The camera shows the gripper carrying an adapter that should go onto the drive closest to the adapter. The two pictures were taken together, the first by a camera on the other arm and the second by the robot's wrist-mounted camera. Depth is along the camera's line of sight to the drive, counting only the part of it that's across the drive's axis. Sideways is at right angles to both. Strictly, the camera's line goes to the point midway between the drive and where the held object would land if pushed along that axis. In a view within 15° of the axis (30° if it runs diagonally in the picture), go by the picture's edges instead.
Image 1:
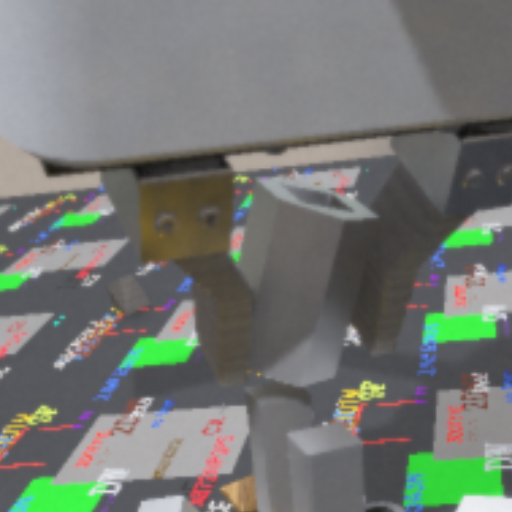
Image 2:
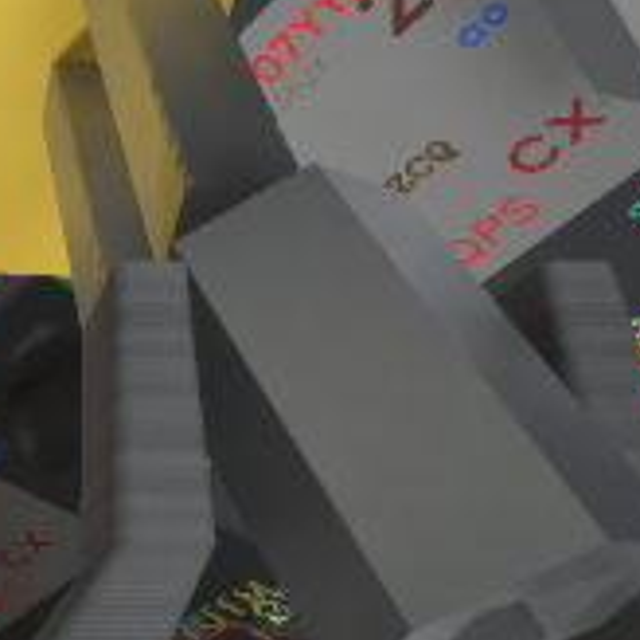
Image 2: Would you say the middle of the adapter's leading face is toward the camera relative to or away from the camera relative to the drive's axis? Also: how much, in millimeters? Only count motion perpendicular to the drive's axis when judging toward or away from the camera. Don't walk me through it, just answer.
toward, 1.1 mm
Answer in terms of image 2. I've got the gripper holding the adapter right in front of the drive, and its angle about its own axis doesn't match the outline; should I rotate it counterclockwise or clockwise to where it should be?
Rotate it 3° clockwise.
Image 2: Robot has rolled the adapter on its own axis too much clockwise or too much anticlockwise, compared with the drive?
anticlockwise
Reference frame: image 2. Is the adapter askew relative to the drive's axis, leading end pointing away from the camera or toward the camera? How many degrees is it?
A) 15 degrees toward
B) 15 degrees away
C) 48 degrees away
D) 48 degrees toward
A
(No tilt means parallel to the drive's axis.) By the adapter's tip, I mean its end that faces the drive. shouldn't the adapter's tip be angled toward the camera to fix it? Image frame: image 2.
no
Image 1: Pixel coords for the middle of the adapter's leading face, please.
(277,361)
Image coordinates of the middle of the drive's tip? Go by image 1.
(277,391)
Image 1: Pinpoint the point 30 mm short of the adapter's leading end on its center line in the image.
(309,233)
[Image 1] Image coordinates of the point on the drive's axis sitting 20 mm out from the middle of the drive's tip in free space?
(269,306)
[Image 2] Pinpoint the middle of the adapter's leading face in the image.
(268,266)
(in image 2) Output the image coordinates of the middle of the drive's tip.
(234,239)
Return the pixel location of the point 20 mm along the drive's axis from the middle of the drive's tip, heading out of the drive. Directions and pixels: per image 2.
(287,382)
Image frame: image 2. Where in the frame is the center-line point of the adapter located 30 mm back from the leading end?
(454,540)
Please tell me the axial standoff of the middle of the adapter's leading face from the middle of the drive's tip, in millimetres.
6.5 mm
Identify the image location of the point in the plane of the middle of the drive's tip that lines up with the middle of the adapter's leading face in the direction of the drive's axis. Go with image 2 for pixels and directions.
(251,224)
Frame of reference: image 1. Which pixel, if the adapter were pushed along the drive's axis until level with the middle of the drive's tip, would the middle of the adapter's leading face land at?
(279,388)
